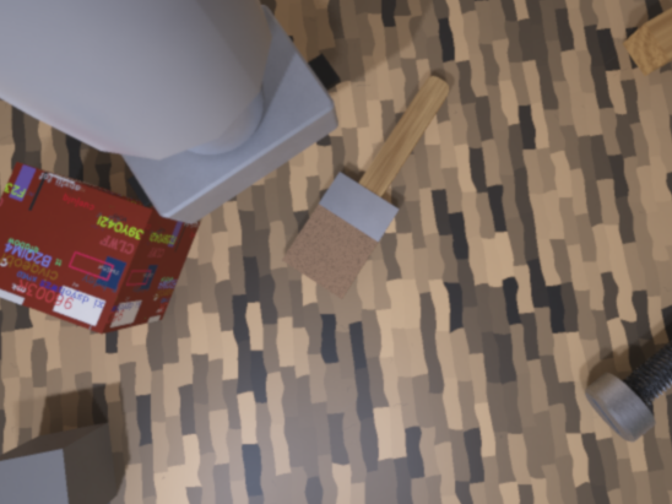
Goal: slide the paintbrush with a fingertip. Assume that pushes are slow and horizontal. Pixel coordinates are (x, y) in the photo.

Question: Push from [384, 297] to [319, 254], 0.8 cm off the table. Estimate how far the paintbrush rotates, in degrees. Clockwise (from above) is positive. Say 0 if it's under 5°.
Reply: 22
